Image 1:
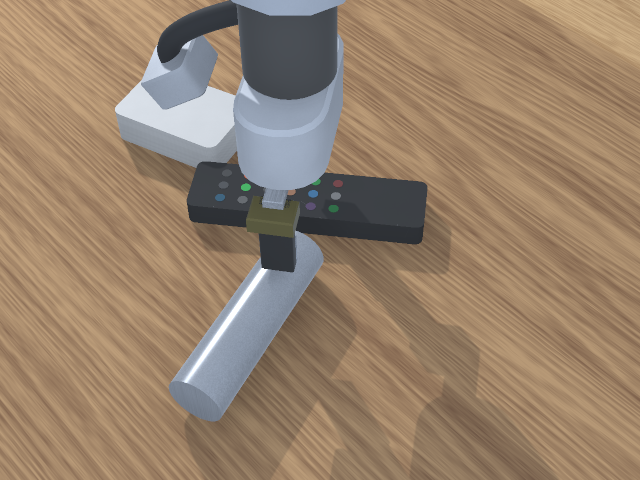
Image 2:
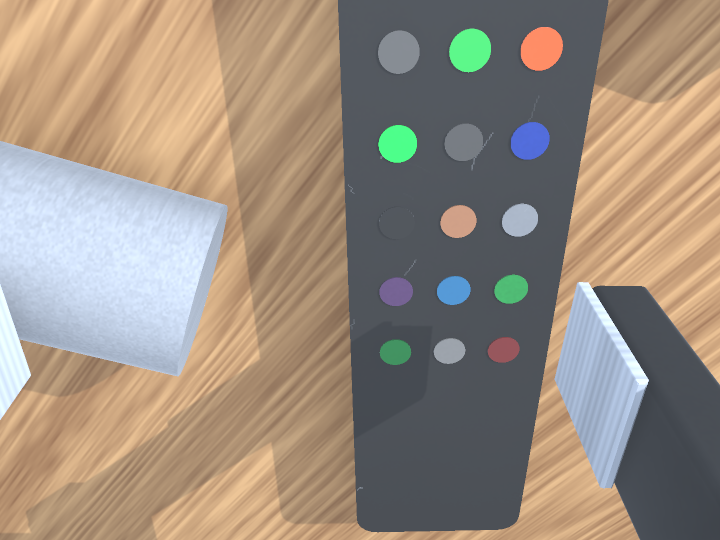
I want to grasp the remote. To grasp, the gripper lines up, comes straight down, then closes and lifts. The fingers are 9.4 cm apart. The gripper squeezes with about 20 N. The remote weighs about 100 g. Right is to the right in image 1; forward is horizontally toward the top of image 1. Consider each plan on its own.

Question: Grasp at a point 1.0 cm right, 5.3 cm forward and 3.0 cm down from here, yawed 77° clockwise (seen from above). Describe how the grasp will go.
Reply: A finger hits the remote on the way in.

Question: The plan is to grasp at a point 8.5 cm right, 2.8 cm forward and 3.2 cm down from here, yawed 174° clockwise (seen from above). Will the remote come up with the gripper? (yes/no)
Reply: yes

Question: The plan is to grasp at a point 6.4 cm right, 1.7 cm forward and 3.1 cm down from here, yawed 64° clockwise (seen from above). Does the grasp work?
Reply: No.

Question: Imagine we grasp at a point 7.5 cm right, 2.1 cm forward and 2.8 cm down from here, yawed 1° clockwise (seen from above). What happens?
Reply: It's held firmly, and lifts cleanly.

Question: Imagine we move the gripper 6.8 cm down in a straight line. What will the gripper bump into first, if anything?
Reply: The solid steel rod

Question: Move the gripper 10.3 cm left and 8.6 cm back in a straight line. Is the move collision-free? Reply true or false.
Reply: true

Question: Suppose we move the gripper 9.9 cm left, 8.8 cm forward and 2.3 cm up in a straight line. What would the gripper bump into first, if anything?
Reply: Nothing
